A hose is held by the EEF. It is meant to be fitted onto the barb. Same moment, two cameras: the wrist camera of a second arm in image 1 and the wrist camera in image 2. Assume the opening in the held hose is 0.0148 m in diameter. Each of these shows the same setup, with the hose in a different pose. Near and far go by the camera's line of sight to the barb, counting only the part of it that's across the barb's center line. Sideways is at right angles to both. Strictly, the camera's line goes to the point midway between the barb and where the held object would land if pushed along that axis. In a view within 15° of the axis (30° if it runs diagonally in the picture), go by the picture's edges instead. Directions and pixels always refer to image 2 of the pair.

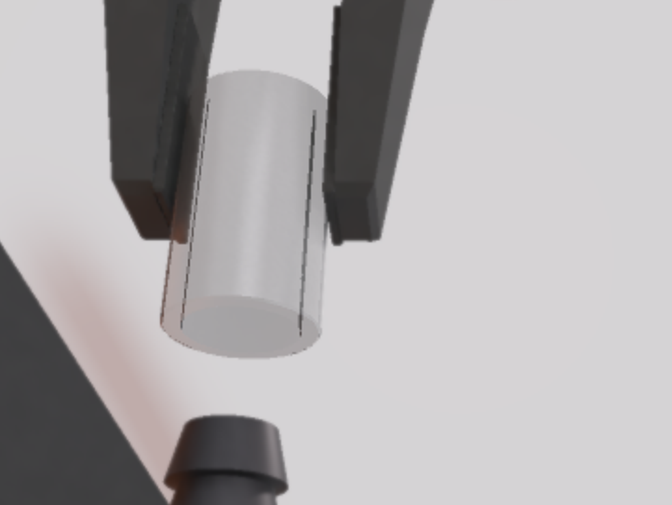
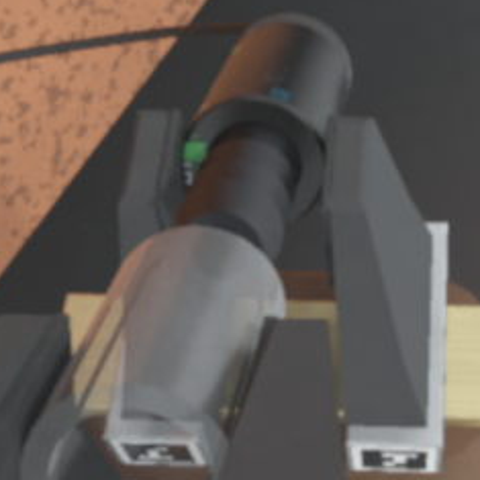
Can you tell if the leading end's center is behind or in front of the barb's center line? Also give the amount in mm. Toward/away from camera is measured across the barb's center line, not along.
0.0 mm
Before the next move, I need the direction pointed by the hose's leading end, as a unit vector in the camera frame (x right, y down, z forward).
[0.00, -0.25, 0.97]

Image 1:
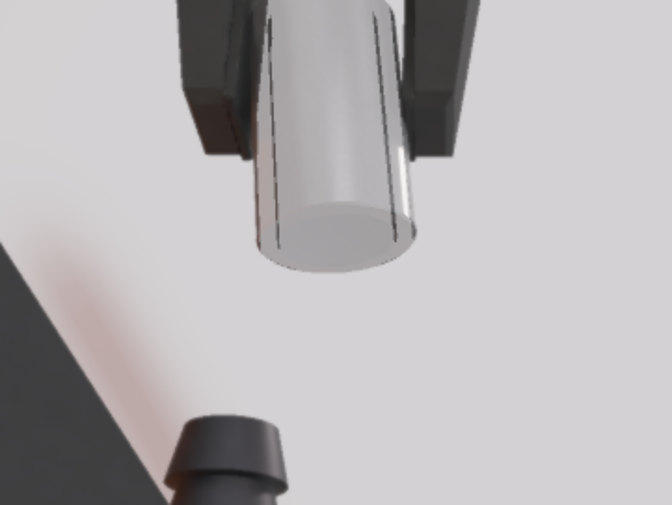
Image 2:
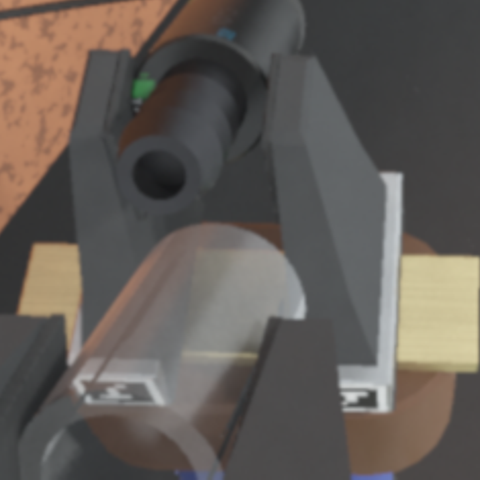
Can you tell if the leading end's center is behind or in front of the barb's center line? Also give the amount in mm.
0.4 mm behind
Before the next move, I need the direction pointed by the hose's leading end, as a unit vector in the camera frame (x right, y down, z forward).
[0.11, -0.28, 0.96]

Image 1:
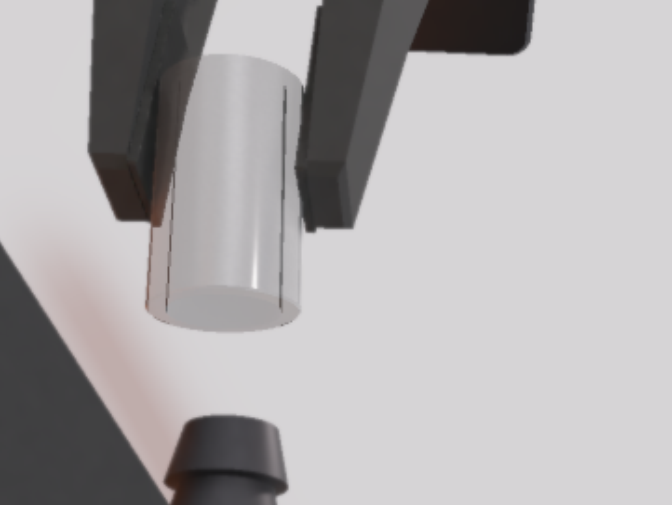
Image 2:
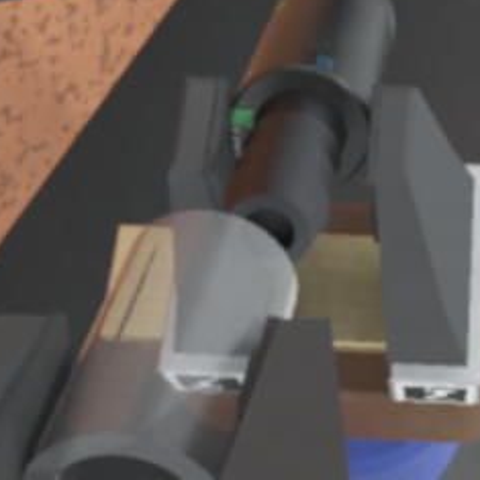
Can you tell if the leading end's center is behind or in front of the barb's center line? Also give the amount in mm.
3.2 mm in front
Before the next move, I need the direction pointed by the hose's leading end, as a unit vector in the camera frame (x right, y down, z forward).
[0.07, -0.45, 0.89]

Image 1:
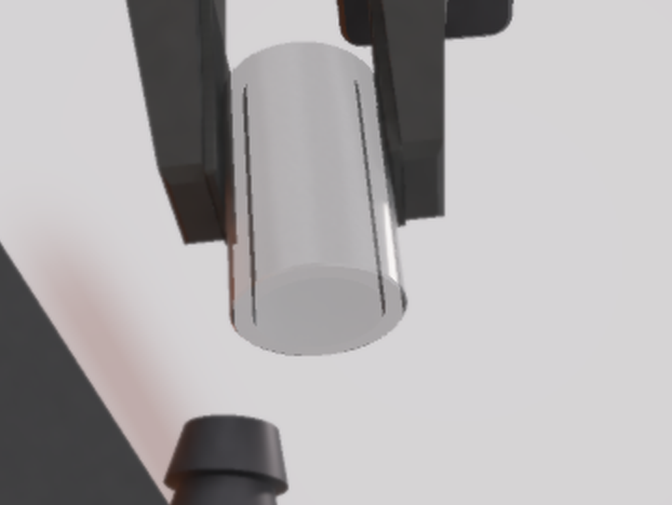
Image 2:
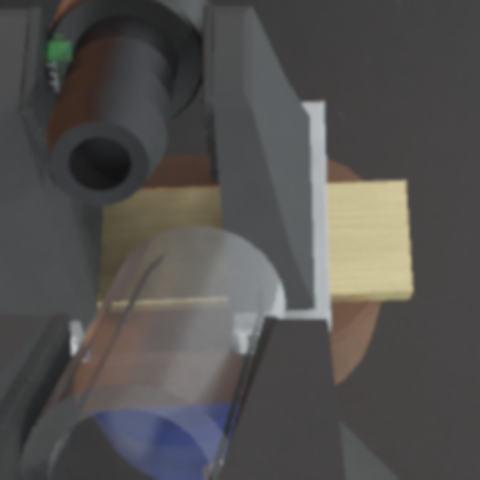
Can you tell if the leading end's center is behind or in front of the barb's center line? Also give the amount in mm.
11.4 mm behind
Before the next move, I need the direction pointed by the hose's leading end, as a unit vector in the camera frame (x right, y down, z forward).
[0.00, -0.25, 0.97]
